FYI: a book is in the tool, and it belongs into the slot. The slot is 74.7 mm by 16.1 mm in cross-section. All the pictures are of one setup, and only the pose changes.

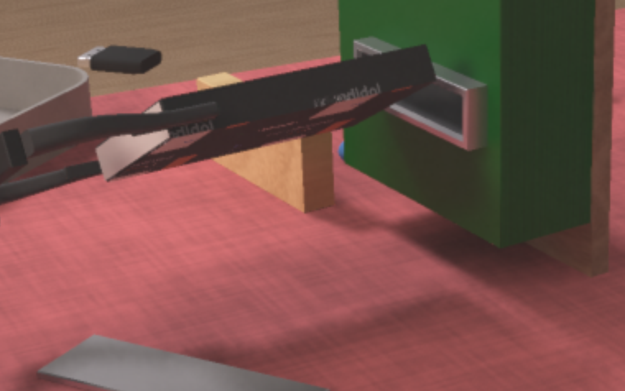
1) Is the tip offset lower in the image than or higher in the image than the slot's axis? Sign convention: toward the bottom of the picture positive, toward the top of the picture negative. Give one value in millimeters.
-4.3
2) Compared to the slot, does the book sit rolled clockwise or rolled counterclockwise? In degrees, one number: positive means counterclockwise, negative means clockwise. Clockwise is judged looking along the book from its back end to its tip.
+30
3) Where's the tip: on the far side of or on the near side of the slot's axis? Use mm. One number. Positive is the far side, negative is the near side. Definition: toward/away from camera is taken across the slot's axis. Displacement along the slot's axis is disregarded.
-1.8
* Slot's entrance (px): (407, 93)

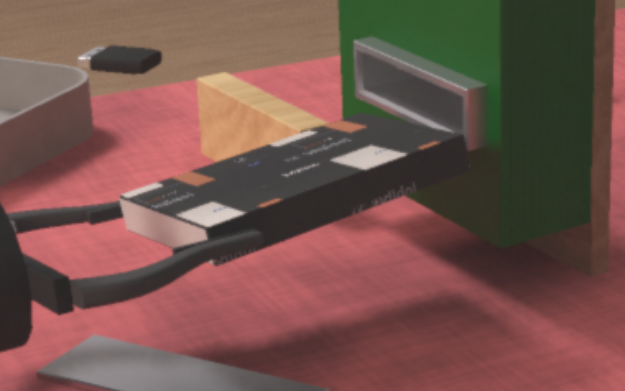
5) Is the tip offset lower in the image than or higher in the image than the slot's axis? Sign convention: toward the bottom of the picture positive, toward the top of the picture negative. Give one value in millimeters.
+18.7
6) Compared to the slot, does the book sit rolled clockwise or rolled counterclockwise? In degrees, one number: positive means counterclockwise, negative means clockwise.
+8
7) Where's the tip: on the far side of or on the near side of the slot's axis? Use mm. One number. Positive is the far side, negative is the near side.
-9.3
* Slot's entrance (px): (407, 93)

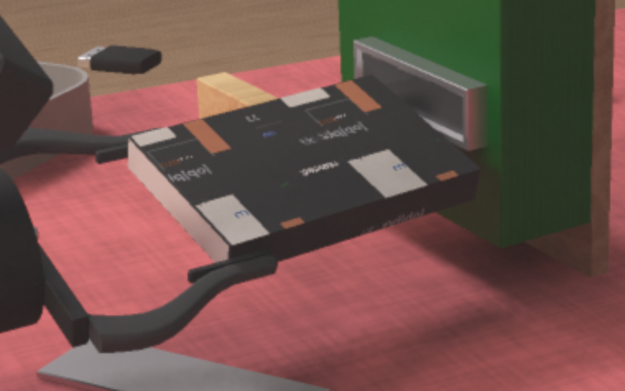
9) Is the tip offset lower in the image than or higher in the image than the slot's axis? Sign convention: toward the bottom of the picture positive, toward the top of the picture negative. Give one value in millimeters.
+17.5
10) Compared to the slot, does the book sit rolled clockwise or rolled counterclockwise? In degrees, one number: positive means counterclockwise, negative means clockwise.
-17
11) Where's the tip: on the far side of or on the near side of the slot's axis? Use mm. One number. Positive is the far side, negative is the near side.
-8.8
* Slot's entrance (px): (407, 93)

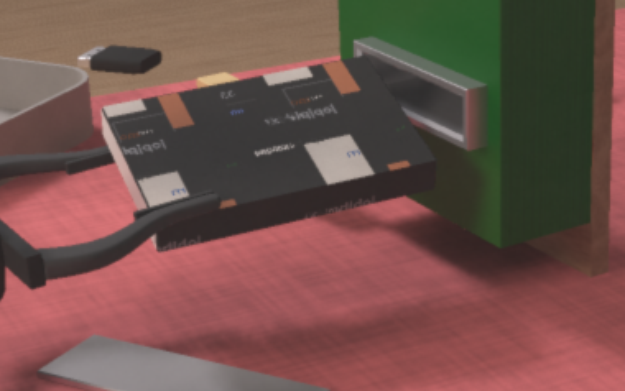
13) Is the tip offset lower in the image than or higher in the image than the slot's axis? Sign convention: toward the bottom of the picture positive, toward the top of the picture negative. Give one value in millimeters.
+9.7
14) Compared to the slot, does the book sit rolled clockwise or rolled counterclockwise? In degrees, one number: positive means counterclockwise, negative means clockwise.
-18
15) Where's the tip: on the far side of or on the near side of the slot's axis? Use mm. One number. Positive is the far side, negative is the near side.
-0.3
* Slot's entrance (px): (407, 93)

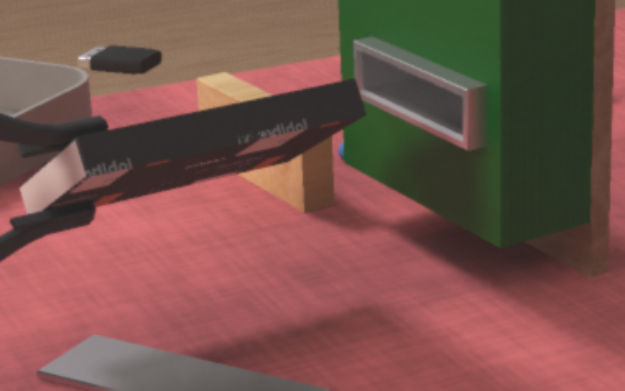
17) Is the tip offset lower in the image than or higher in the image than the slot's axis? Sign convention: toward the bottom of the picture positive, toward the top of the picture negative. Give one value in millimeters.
+3.5
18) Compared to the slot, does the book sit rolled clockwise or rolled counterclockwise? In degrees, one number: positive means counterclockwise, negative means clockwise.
+31
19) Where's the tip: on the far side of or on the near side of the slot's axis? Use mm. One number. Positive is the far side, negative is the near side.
+2.2
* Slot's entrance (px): (407, 93)

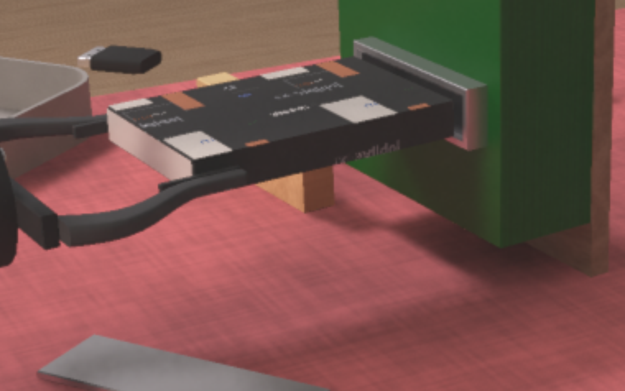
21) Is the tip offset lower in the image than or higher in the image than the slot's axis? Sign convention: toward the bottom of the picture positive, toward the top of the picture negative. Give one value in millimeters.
0.0
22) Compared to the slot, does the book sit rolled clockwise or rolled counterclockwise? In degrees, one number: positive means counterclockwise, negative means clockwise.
0
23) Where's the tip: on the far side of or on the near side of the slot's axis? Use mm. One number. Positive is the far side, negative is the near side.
0.0
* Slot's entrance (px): (407, 93)
